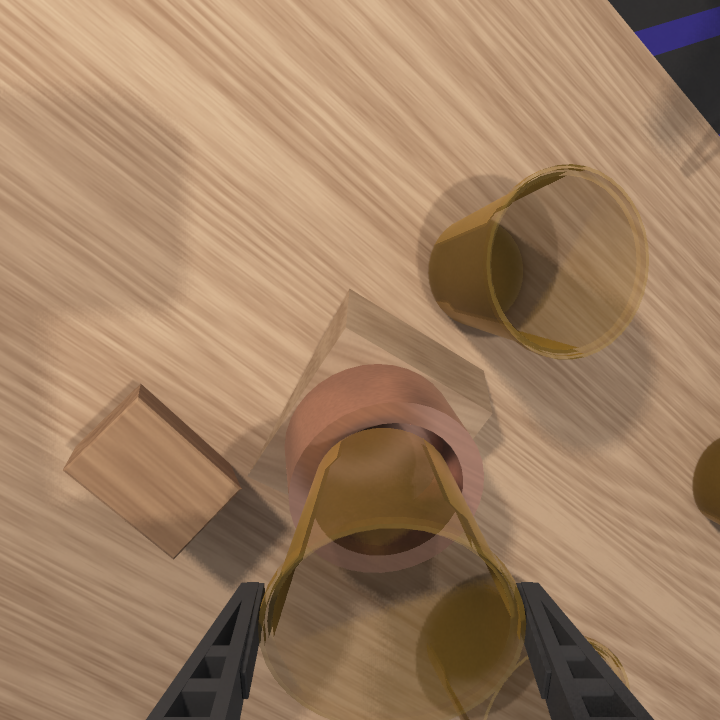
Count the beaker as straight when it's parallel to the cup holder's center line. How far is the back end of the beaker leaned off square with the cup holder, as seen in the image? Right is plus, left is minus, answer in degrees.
-8°
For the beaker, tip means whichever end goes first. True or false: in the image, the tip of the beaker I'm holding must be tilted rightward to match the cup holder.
False
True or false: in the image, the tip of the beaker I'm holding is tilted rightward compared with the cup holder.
True
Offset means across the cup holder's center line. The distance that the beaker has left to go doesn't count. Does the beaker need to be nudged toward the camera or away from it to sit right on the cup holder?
Away from it
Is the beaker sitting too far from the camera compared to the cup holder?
No
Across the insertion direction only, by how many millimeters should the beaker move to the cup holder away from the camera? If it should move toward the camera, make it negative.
+3.7 mm
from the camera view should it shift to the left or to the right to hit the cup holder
to the right
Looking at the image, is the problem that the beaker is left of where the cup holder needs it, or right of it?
It's left of it.
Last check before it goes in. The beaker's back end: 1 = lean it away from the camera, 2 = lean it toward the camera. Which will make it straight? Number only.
1
